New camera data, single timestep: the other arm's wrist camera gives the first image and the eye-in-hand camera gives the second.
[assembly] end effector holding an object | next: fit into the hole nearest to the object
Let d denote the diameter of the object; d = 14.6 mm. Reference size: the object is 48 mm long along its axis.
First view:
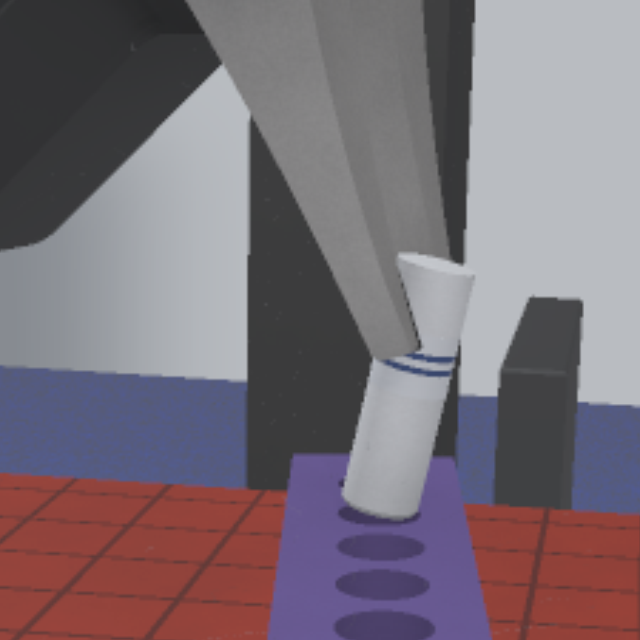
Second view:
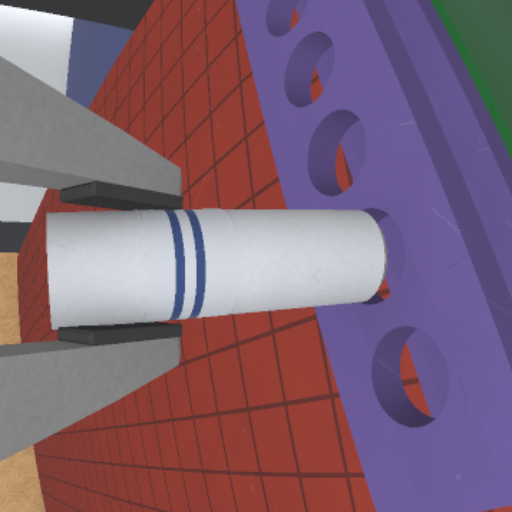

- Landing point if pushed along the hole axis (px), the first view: (378, 513)
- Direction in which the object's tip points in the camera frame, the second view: [0.81, -0.06, 0.58]
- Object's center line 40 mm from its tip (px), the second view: (104, 268)
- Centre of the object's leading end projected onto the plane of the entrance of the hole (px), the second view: (369, 256)
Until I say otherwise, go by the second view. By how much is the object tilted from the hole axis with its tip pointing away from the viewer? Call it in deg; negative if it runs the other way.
-10.4
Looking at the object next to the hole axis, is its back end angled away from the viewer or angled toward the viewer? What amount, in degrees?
Away, 10.4 degrees
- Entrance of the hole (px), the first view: (379, 513)
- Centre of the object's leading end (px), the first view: (378, 506)
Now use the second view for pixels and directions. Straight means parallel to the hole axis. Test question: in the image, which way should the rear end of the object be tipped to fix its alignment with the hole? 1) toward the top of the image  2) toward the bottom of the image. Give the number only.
1
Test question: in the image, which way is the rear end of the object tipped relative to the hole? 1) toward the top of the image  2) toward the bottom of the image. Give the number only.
2
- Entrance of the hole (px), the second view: (368, 256)
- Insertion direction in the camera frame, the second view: [0.69, 0.00, 0.72]
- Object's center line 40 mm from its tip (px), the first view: (427, 303)
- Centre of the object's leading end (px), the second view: (363, 255)
